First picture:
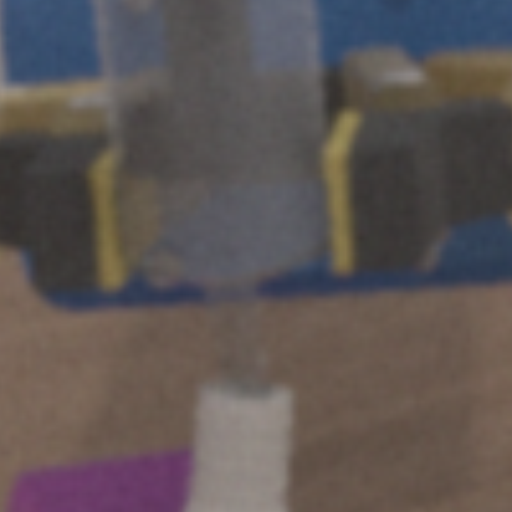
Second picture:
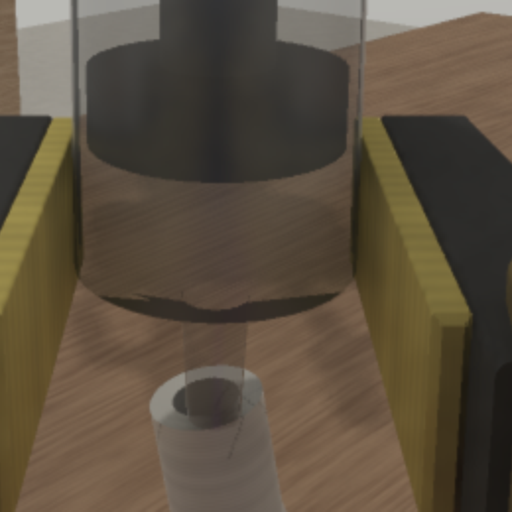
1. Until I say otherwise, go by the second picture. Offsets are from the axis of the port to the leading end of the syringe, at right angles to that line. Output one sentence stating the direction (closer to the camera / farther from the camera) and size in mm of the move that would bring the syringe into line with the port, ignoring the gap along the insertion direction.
Move it 3.8 mm farther from the camera.
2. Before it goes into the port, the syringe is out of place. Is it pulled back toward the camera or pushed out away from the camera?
Pulled back
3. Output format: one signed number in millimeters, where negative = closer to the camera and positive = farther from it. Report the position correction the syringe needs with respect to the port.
3.8
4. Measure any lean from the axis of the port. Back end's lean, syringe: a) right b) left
a
